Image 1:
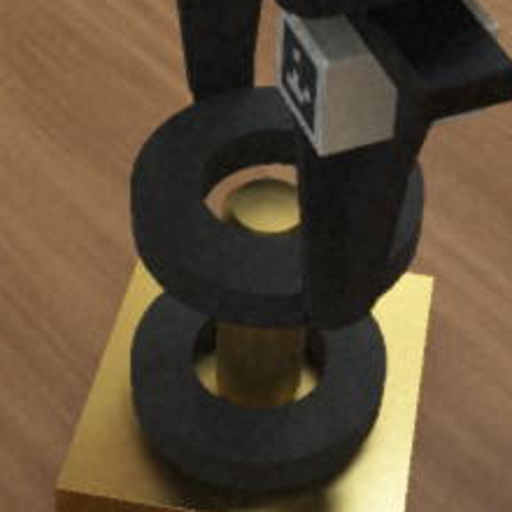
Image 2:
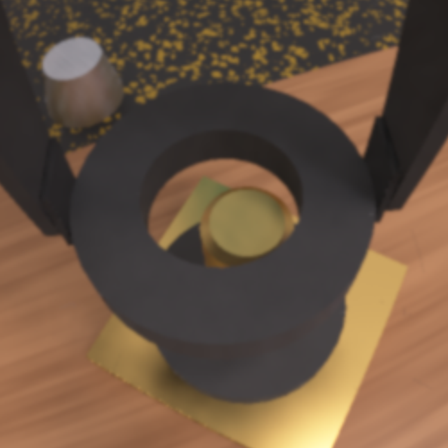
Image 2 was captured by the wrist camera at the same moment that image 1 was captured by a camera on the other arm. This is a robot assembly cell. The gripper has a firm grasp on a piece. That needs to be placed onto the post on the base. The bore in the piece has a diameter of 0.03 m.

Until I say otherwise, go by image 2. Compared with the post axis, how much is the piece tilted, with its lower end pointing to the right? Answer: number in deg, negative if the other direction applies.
0
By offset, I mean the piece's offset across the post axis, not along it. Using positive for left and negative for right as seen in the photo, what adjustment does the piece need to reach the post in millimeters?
-4.8 mm
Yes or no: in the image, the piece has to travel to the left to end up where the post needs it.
No
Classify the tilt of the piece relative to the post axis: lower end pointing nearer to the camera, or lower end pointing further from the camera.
nearer
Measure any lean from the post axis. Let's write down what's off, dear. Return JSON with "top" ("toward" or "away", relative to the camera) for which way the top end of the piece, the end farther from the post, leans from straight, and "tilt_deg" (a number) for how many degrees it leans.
{"top": "away", "tilt_deg": 2}
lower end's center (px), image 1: (277, 217)
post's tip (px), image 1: (269, 204)
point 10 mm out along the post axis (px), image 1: (271, 167)
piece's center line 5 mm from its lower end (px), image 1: (277, 199)
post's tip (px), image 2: (247, 221)
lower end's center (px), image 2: (223, 219)
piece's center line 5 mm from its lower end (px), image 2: (222, 206)
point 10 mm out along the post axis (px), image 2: (247, 195)
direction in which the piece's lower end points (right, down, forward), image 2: [-0.01, 0.54, 0.84]
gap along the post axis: 1.0 mm
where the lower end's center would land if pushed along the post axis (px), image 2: (223, 222)
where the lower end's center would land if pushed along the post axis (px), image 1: (277, 220)
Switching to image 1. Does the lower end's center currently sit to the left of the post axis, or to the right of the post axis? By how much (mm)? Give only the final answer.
right, 1.7 mm
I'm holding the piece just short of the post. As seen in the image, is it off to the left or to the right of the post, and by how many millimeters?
To the right, 1.7 mm
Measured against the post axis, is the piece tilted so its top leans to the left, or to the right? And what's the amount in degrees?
left, 1°
